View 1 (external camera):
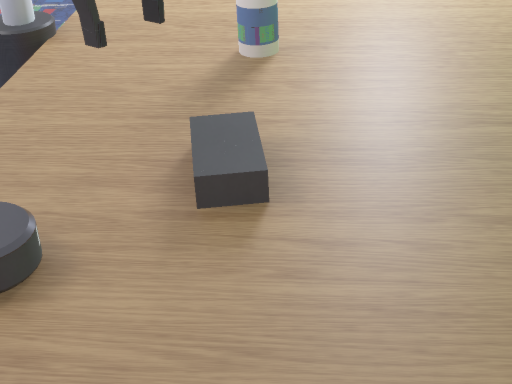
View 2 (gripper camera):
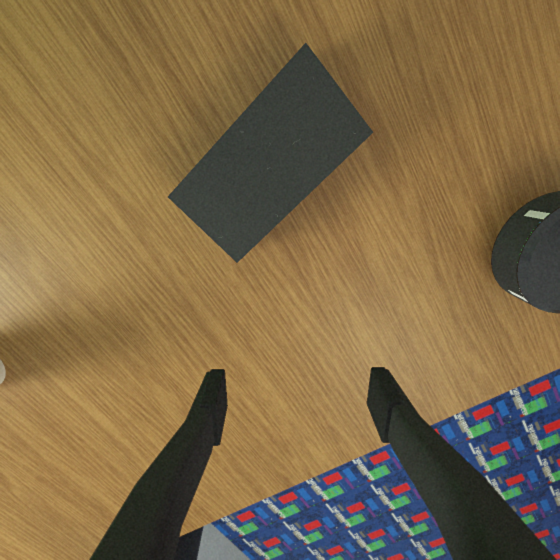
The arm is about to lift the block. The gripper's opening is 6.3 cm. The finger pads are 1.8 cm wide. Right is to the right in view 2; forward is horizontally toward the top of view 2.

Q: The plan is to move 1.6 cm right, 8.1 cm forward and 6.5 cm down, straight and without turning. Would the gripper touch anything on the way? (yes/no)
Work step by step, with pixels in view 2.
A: Path of the gripper's tip: [297, 386] to [320, 188]
Height above the table: 11.6 cm to 5.1 cm
Nothing is in the way.
Answer: no

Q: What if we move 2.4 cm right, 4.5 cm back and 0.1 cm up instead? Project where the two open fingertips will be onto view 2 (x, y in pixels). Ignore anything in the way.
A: [280, 461] and [407, 459]

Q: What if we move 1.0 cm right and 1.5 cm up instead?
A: [246, 412] and [403, 410]
